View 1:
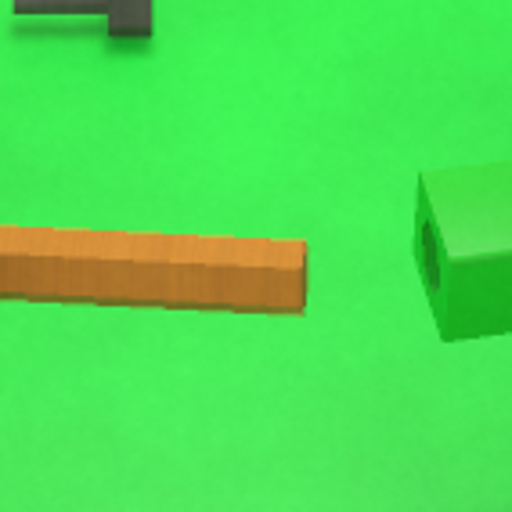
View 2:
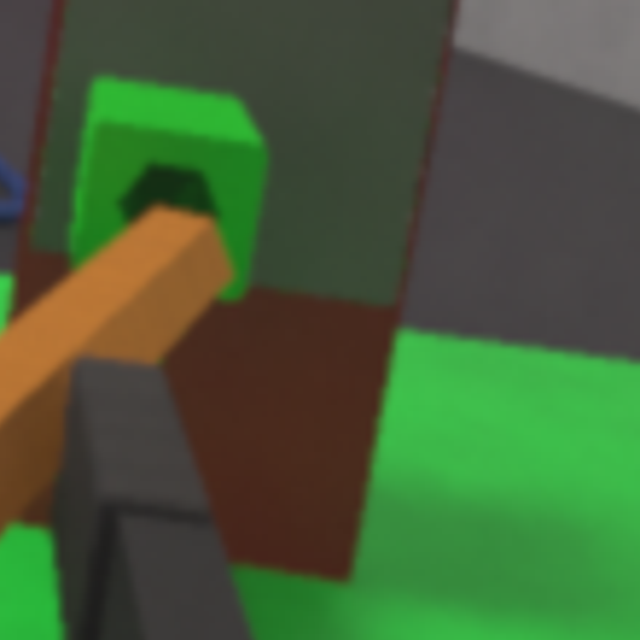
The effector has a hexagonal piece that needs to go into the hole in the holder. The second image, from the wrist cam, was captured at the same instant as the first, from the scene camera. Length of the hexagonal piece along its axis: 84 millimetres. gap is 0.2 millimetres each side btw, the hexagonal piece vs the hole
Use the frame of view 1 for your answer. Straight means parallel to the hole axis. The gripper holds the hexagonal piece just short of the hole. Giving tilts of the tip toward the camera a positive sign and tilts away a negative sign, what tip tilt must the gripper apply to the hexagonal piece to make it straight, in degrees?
-15°
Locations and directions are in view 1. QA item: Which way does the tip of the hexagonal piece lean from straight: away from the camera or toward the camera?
The tip leans 15° toward the camera.
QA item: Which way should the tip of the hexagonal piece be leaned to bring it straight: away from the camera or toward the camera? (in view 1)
The tip should be leaned 15° away from the camera.
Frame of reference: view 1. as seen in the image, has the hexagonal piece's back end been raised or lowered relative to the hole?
it's been raised.
